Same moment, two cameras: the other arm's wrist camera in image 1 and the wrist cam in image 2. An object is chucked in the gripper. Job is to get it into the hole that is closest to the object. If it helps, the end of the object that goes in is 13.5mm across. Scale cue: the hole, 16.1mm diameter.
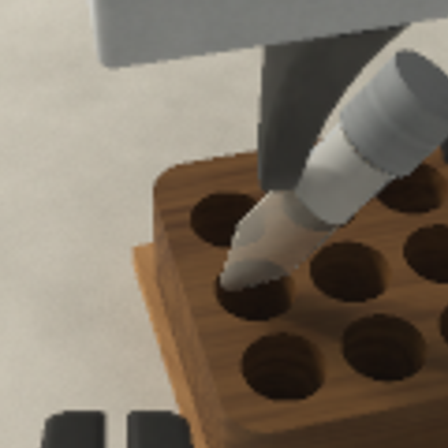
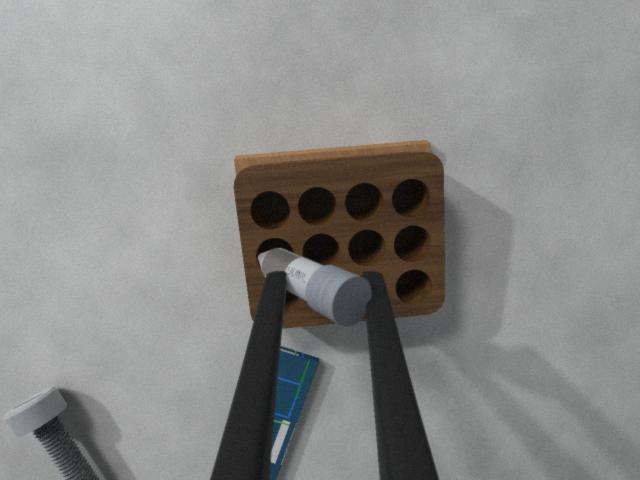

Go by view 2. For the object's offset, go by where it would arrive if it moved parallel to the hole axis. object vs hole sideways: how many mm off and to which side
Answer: 5.3 mm, left
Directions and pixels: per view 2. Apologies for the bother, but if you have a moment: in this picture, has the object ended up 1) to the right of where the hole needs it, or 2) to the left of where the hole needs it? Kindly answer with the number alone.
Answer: 2
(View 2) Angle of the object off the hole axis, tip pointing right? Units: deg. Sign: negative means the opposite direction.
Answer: -33
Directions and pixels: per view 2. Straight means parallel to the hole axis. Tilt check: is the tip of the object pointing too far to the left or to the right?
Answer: left
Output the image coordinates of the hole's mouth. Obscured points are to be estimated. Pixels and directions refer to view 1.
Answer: [255, 289]
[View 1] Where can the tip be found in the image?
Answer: [227, 284]
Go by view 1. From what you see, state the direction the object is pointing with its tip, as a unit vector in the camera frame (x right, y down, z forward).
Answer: [-0.54, 0.56, 0.63]
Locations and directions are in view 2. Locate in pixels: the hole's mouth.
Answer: [275, 256]
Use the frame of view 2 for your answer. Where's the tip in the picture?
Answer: [261, 257]
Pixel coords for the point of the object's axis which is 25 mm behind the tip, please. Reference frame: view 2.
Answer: [295, 273]
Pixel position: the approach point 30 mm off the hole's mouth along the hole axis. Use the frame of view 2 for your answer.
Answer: [269, 278]
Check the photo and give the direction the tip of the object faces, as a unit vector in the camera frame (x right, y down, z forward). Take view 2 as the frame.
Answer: [-0.61, -0.21, 0.76]
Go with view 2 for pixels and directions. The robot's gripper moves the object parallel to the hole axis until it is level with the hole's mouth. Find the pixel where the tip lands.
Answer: [262, 255]
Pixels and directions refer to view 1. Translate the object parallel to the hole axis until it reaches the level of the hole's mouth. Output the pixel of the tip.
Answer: [227, 291]
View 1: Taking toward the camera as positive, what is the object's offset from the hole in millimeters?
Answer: 1.0 mm
